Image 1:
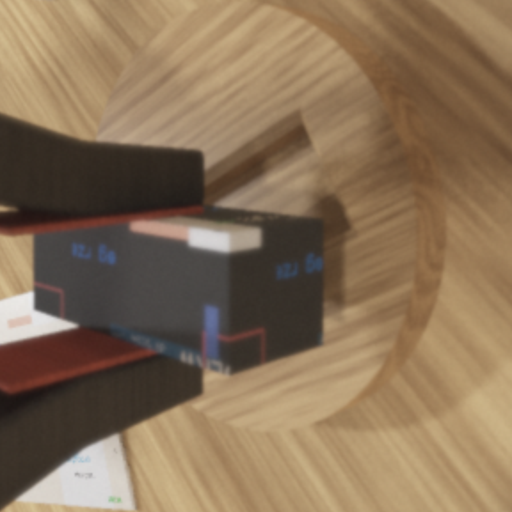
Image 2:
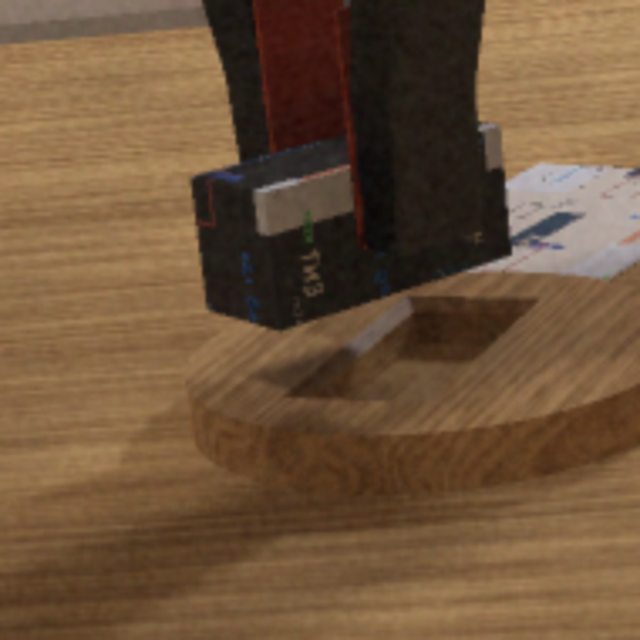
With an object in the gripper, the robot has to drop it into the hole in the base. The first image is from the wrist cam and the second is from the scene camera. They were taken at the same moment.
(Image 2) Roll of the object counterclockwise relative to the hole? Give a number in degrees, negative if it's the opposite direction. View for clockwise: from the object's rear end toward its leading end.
-29

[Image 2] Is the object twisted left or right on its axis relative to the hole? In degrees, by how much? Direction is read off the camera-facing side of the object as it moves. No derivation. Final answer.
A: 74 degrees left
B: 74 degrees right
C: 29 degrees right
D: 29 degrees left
D

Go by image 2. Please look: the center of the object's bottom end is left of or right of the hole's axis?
Left
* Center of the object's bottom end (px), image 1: (211, 260)
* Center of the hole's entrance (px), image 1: (227, 227)
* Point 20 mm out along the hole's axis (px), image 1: (149, 239)
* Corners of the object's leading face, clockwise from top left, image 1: (124, 195), (323, 218), (324, 345), (124, 292)
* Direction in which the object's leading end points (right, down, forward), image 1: [0.76, 0.00, 0.65]
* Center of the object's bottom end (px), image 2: (361, 282)
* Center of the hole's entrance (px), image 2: (416, 345)
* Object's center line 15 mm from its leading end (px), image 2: (351, 190)
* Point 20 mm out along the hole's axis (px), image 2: (404, 224)
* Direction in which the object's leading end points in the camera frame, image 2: [0.10, 0.95, 0.29]
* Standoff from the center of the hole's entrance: 12 mm
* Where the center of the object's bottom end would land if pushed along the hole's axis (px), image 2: (369, 352)
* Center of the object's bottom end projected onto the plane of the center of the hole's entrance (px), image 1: (254, 252)
